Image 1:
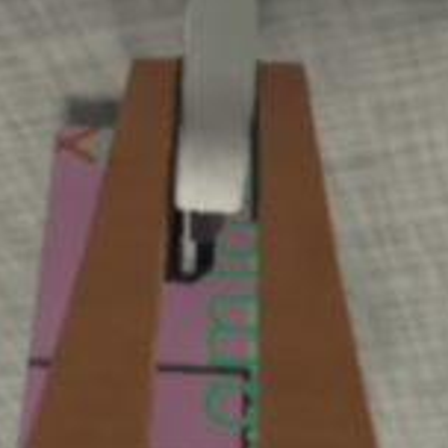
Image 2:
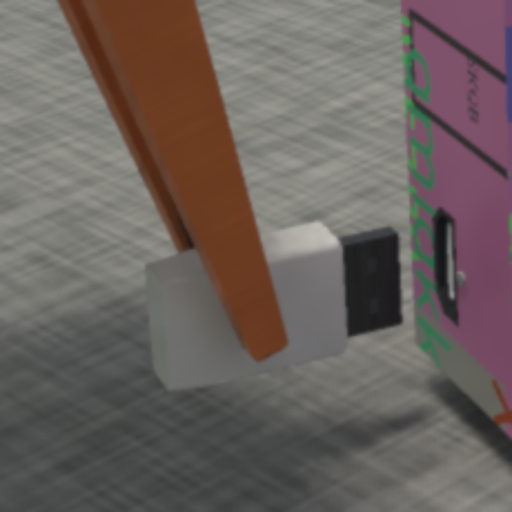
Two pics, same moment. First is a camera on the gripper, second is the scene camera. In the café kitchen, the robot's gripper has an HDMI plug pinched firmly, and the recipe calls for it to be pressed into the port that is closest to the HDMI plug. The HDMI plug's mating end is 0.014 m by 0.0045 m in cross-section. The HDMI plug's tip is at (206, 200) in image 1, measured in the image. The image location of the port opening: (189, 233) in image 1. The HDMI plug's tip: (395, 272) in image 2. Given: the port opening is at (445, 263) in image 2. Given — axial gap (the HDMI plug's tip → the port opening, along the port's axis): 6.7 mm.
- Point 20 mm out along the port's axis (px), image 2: (312, 296)
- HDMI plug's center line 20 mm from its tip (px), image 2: (259, 304)
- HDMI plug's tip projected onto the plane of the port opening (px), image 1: (205, 229)
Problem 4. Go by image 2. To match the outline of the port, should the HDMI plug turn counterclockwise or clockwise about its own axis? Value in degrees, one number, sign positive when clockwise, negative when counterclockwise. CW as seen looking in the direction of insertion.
0
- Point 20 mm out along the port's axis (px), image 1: (191, 140)
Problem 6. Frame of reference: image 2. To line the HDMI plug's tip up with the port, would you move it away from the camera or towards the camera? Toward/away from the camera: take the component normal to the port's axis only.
Towards
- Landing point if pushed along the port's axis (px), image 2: (438, 261)
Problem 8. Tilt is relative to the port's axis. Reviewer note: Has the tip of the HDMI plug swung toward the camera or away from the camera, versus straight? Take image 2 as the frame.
The tip has swung 2° toward the camera.
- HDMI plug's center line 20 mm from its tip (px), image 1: (215, 102)
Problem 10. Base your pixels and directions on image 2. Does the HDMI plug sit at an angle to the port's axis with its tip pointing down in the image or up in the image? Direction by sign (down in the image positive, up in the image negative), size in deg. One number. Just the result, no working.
1
